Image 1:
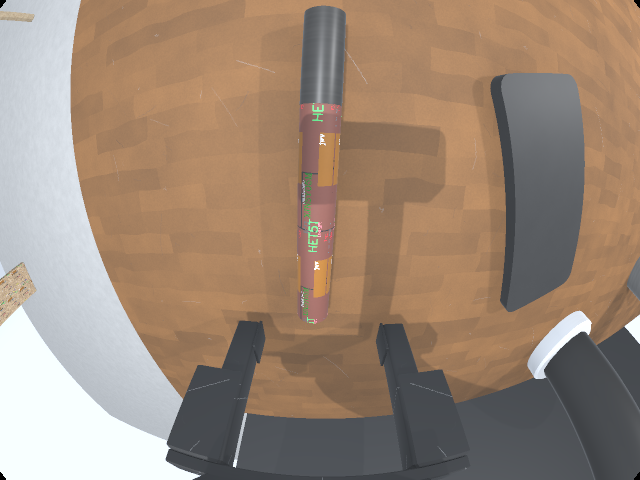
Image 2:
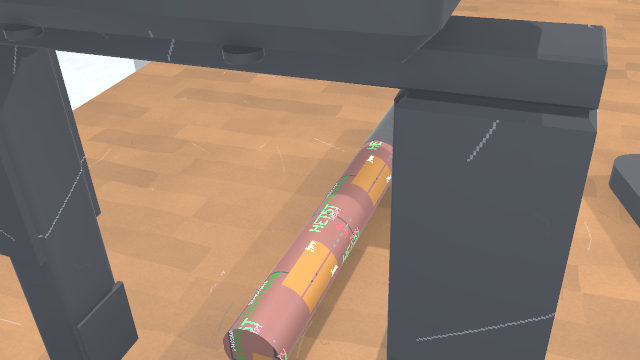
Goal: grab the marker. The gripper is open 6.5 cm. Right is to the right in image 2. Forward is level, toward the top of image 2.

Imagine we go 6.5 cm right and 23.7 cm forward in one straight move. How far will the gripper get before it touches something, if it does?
All the way
